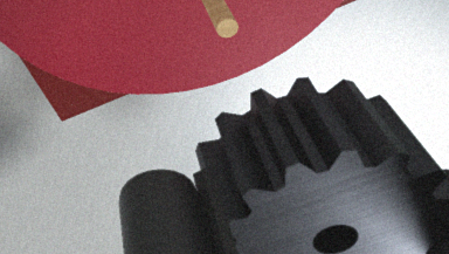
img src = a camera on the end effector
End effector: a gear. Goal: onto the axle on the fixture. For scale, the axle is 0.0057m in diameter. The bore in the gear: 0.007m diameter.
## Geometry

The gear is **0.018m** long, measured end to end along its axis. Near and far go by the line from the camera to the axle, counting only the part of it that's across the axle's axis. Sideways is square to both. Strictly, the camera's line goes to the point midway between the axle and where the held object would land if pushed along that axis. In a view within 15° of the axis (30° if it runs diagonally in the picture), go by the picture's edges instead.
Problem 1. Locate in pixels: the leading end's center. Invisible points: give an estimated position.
(295, 159)
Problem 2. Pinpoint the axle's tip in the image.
(227, 28)
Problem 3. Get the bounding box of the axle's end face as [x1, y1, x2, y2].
[216, 19, 238, 37]
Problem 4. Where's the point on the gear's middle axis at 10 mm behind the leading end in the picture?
(316, 201)
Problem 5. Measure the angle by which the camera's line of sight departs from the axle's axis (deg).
33
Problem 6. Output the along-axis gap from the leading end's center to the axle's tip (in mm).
50.4
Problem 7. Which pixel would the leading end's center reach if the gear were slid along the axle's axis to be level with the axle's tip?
(225, 27)
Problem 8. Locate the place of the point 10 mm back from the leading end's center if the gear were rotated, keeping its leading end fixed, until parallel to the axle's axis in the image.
(316, 200)
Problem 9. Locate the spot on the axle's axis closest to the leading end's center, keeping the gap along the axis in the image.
(297, 160)
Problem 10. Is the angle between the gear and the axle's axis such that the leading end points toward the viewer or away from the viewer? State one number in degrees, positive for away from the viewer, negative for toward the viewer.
-1
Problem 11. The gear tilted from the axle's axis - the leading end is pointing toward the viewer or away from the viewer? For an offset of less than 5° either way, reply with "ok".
ok
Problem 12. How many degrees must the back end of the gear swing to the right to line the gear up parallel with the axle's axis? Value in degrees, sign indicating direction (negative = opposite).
+1
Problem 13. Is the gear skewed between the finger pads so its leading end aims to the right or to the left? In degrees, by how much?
0°
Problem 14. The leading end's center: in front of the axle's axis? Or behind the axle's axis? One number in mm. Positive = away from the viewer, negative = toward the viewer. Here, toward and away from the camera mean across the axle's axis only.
-0.6
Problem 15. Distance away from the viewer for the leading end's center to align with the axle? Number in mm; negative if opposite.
+0.6
